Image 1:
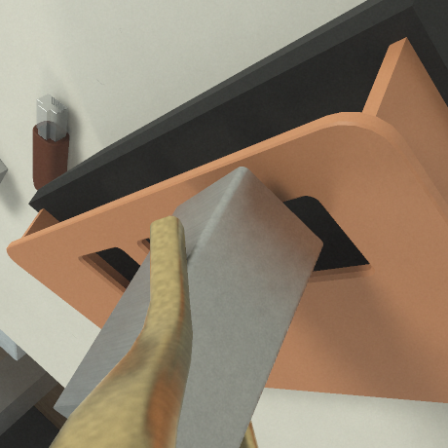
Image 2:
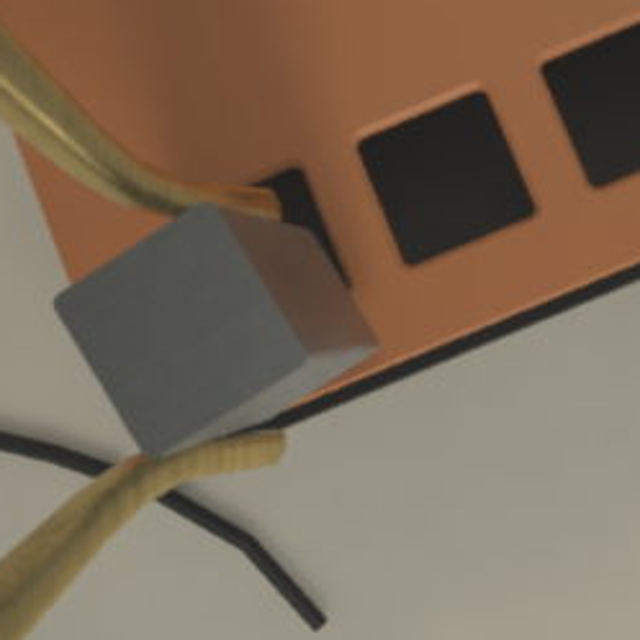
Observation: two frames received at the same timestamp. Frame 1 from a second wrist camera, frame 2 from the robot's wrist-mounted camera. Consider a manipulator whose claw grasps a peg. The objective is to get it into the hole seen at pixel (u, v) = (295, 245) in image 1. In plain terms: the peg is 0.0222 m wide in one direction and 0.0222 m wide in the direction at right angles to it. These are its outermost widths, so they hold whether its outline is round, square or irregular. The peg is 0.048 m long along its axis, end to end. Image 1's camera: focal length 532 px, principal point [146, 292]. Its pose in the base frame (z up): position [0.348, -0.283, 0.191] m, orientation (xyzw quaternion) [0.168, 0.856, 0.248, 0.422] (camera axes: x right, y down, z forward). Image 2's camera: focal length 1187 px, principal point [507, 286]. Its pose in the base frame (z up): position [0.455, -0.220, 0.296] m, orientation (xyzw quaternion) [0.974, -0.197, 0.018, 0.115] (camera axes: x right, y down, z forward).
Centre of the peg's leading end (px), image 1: [245, 225]
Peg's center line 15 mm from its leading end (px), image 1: [215, 283]
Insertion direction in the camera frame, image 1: [0.44, -0.81, 0.40]
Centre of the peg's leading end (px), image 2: [285, 324]
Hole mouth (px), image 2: [258, 253]
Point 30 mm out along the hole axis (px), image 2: [200, 226]
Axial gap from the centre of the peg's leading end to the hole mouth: 5.3 mm
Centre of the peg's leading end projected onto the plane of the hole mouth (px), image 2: [293, 326]
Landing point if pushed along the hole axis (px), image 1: [255, 205]
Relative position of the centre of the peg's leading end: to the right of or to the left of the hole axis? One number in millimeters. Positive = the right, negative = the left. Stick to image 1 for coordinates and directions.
-10.7
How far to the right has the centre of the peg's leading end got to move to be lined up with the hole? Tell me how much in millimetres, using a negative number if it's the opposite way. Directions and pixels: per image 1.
10.7
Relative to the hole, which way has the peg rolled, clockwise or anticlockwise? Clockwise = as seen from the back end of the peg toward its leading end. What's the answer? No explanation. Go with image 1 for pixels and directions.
Anticlockwise
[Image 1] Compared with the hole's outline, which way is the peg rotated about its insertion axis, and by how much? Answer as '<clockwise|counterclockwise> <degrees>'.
counterclockwise 9.3
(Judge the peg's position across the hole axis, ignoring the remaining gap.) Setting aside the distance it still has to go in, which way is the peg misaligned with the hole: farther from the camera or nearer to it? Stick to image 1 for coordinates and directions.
Nearer
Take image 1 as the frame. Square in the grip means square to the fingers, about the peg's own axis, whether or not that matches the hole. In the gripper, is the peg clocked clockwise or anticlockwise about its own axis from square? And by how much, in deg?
30.8° anticlockwise
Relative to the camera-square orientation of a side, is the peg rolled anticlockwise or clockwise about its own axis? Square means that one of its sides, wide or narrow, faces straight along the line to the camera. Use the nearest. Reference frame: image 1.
Clockwise
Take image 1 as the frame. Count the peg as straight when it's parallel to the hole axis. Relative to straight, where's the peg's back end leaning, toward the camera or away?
It's leaning toward the camera.
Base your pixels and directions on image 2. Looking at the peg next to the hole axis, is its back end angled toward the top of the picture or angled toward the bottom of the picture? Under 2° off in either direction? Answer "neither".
Down
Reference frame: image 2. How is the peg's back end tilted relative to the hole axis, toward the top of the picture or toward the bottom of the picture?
Down
